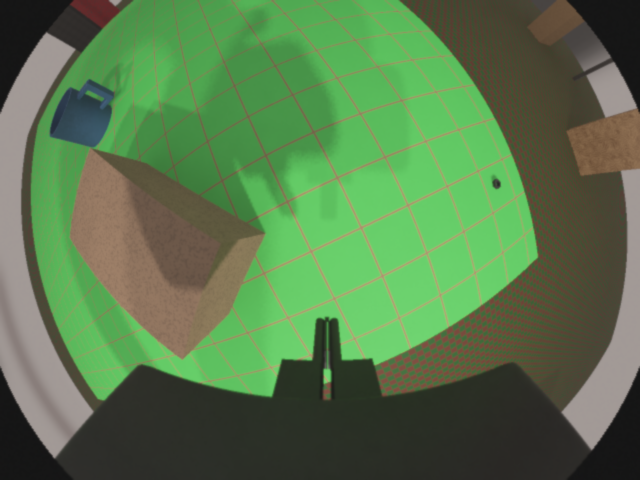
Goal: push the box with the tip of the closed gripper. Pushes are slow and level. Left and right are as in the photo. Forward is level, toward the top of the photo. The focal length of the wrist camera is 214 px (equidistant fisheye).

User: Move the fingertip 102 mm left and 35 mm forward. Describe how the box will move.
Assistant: It slides along with almost no turn.

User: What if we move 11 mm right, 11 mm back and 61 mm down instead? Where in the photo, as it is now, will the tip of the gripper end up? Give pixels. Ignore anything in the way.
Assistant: (340, 303)

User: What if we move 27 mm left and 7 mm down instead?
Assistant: (281, 318)
